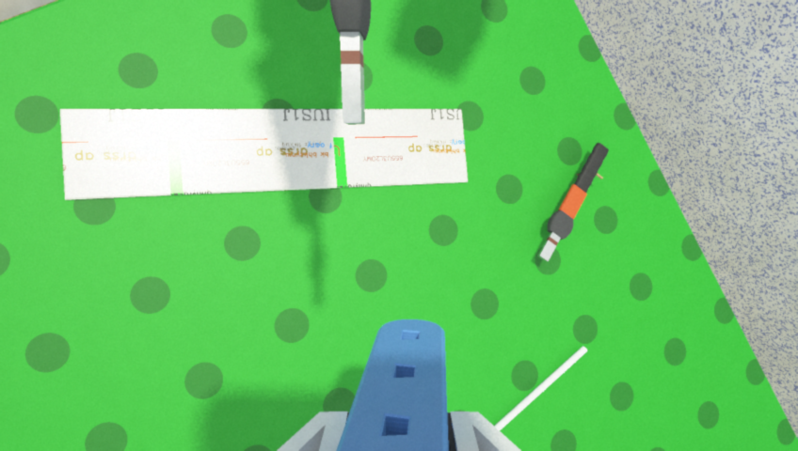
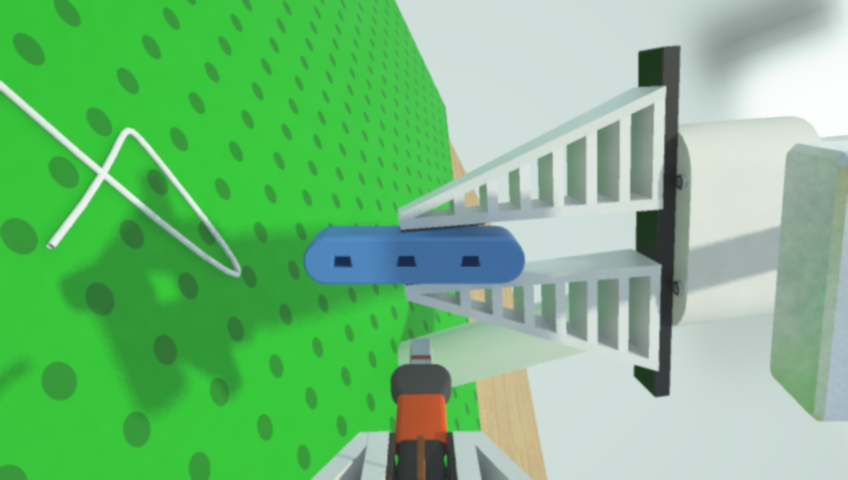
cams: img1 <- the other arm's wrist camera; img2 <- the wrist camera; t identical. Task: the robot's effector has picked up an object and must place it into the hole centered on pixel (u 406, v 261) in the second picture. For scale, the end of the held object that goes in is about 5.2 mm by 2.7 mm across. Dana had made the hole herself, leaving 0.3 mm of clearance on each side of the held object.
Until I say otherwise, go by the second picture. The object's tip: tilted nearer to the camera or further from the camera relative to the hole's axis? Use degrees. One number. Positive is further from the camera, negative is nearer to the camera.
-1.5

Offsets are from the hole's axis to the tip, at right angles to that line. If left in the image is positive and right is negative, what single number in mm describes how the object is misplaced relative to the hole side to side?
-5 mm

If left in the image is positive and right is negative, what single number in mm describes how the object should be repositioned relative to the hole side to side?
+5 mm

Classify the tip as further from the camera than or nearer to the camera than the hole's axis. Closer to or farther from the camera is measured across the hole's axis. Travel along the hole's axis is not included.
further

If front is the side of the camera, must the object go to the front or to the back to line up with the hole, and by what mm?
To the front, 8 mm.

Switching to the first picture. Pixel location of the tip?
(354, 123)

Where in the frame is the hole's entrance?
(404, 370)

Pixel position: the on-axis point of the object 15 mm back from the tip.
(351, 23)

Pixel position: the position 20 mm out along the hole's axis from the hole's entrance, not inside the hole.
(405, 255)

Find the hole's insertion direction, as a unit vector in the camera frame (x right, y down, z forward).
[-0.01, 0.99, 0.13]

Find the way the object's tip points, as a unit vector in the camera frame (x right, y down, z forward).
[0.02, 0.99, 0.12]

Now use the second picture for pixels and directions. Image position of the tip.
(421, 343)

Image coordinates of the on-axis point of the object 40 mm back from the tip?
(421, 449)

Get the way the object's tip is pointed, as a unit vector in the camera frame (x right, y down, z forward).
[0.00, -0.26, 0.97]

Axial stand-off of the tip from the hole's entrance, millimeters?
41 mm

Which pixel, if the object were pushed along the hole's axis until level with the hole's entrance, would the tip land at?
(420, 287)

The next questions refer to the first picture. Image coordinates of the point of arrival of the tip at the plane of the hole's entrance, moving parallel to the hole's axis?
(355, 379)

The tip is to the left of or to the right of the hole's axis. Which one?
left

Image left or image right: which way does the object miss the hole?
Image left
